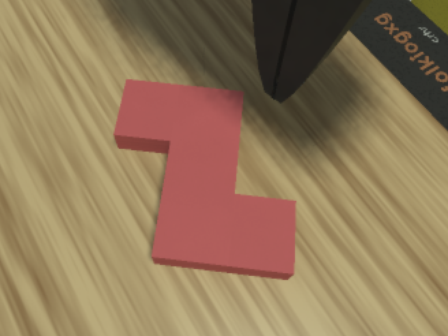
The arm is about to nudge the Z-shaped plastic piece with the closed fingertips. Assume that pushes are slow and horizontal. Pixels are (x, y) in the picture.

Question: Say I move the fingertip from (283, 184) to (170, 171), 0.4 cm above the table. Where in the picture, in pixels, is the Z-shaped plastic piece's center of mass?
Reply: (201, 172)

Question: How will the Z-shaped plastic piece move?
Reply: It slides along with almost no turn.
